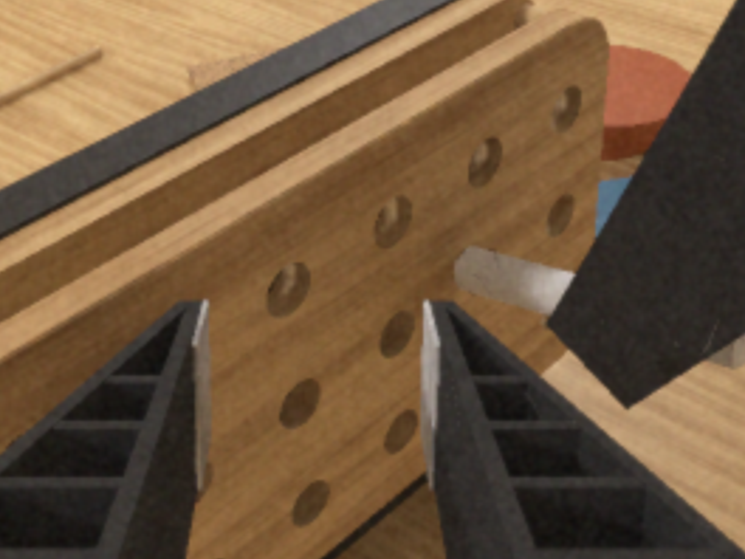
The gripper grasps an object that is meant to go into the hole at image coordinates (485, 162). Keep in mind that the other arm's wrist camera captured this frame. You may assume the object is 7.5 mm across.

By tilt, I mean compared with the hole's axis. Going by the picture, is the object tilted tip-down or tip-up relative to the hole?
tip-down
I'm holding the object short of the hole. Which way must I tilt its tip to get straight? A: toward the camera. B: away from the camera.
B
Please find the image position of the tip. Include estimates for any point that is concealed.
(462, 266)
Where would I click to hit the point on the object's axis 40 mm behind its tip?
(695, 332)
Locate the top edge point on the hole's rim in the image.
(496, 138)
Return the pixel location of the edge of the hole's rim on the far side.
(497, 169)
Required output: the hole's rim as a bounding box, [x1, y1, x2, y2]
[468, 137, 502, 187]
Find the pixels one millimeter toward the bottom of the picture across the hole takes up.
6.1
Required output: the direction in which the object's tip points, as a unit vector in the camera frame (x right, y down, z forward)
[-0.79, -0.23, 0.56]
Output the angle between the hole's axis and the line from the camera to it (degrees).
58°
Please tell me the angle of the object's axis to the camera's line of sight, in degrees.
63°
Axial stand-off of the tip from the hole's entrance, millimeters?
2 mm
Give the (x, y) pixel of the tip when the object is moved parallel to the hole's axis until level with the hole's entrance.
(451, 261)
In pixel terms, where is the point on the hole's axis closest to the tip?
(496, 167)
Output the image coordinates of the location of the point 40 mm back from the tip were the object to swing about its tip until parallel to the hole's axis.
(673, 371)
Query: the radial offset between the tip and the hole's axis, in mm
18 mm
